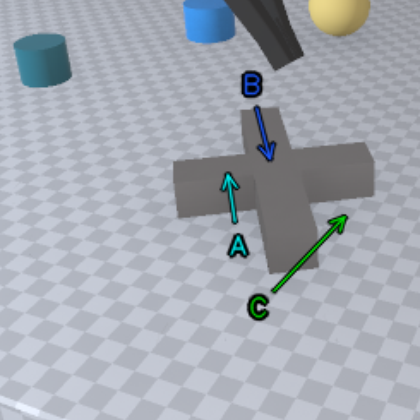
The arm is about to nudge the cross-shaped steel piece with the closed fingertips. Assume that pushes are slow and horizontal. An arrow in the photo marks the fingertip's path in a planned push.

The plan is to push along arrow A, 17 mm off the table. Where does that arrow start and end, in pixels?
From [235, 222] to [227, 175]

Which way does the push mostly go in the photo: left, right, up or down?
up

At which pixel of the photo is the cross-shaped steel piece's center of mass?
[274, 178]

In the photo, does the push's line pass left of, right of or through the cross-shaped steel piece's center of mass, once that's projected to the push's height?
Left of it

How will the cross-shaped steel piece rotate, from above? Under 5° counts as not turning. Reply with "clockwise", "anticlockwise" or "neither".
clockwise
